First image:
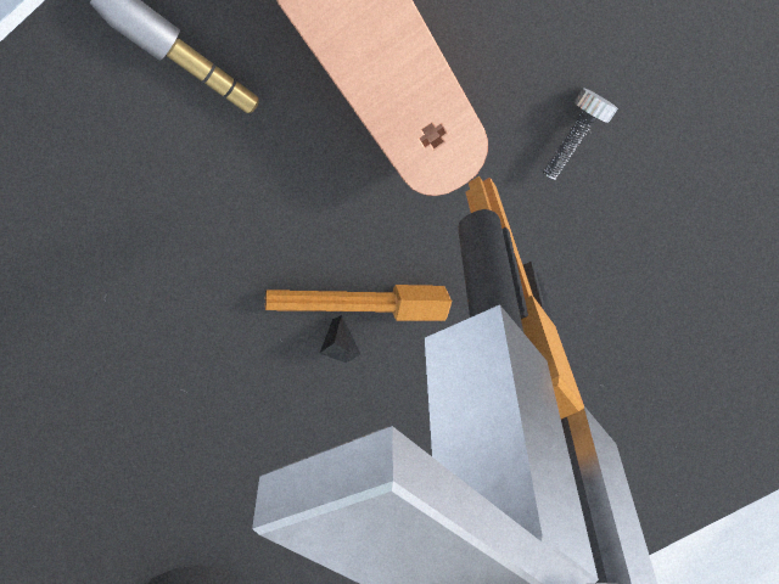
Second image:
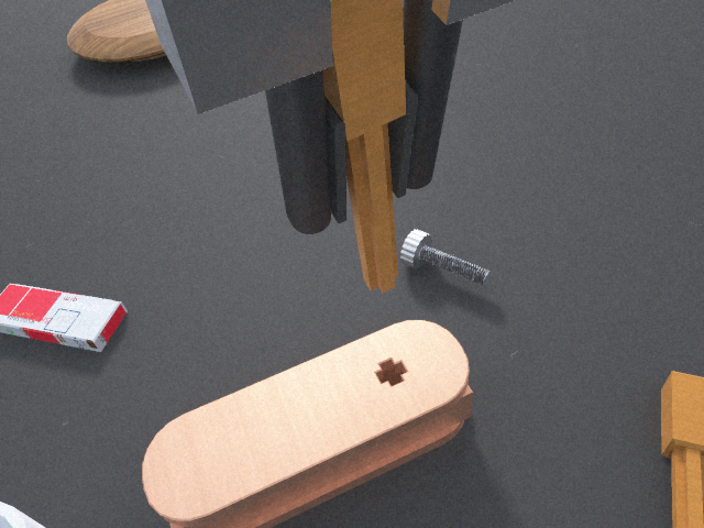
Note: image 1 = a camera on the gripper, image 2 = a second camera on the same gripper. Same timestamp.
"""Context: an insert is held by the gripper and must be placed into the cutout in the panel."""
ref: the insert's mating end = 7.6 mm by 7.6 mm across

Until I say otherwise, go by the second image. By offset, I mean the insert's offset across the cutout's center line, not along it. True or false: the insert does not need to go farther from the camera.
True
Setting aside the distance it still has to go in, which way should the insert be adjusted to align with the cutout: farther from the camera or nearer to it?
Nearer
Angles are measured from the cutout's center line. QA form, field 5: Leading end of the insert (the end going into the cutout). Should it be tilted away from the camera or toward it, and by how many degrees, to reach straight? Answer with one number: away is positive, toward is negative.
-9.9°
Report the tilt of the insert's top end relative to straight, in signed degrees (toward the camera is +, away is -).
+9.9°
